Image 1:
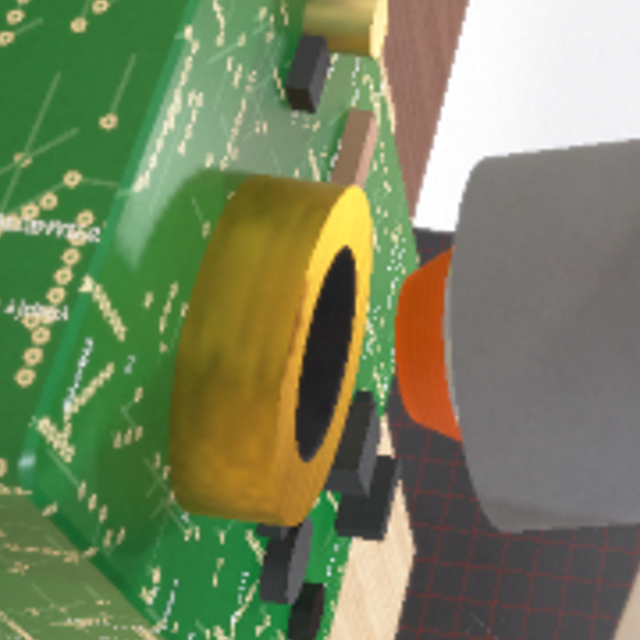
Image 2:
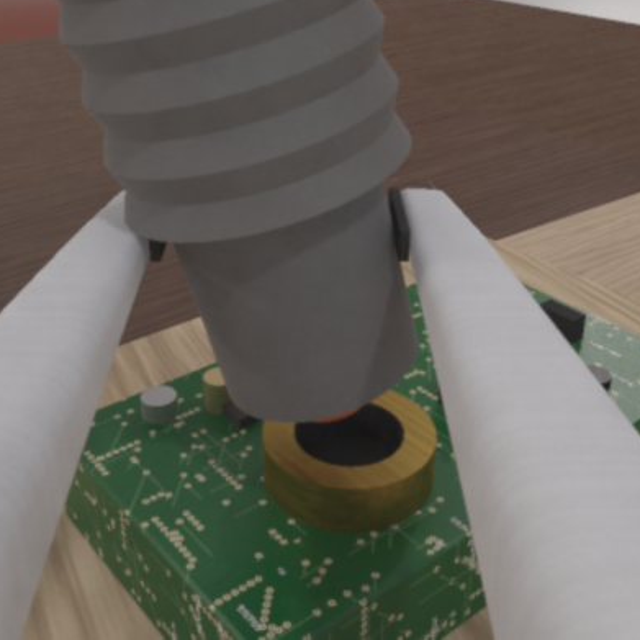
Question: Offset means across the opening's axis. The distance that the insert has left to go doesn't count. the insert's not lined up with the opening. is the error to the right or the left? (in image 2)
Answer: to the left
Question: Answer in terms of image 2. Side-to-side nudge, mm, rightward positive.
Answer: 2.4 mm
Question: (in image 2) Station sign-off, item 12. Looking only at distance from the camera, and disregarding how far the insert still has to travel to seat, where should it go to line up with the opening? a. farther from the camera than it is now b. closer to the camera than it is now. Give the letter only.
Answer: a
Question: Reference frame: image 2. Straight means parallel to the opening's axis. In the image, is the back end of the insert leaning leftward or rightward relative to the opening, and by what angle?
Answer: Leftward, 14.4°
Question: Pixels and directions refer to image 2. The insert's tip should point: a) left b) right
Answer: a
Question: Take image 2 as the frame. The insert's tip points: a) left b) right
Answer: b
